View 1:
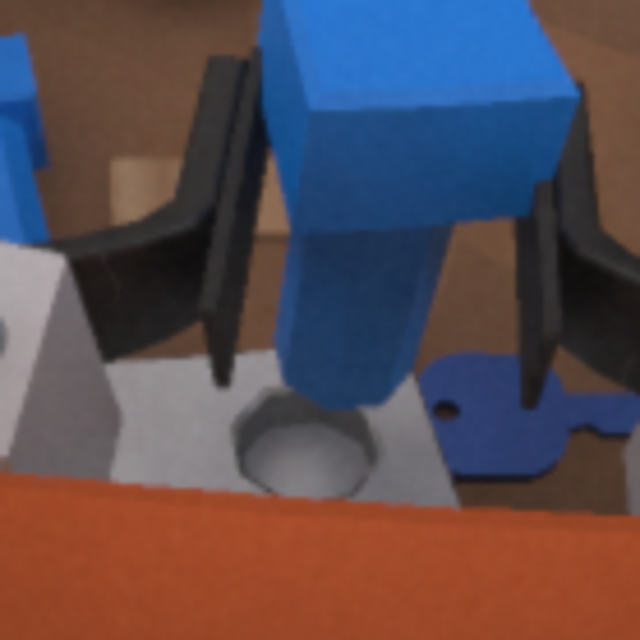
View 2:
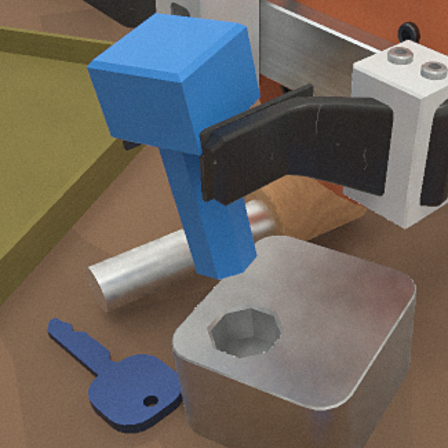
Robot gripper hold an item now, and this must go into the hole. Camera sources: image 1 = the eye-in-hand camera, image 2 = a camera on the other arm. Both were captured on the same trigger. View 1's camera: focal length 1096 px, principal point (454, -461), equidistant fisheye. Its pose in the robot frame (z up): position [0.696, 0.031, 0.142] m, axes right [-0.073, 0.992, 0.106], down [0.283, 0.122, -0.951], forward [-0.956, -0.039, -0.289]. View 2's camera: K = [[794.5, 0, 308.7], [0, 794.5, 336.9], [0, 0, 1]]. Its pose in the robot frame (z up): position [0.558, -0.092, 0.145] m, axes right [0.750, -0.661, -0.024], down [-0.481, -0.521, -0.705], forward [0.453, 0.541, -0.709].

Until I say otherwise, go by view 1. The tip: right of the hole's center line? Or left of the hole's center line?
right
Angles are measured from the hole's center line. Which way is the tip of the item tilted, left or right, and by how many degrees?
Left, 4 degrees
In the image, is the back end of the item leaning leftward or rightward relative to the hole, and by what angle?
Rightward, 4°
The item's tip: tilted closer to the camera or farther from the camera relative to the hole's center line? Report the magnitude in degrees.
5 degrees closer
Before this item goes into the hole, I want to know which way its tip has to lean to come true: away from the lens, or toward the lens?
Away from the lens
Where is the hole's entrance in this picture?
(307, 441)
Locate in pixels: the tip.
(341, 362)
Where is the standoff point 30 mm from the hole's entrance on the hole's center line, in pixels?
(311, 321)
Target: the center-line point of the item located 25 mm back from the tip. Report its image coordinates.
(372, 221)
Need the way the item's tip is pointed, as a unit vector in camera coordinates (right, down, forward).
[-0.18, 0.96, 0.21]
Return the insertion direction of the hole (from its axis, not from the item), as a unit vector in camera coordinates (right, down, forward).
[-0.11, 0.95, 0.29]
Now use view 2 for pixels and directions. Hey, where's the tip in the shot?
(225, 260)
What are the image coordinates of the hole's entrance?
(245, 329)
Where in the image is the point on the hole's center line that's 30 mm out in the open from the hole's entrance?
(234, 229)
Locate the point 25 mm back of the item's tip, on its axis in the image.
(200, 166)
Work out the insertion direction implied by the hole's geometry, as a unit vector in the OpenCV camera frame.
[0.02, 0.71, 0.71]
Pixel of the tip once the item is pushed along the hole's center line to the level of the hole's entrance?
(233, 325)
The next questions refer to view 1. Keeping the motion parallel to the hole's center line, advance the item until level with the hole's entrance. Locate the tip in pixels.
(335, 438)
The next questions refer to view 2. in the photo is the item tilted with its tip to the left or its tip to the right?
right
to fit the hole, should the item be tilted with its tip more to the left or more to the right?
left
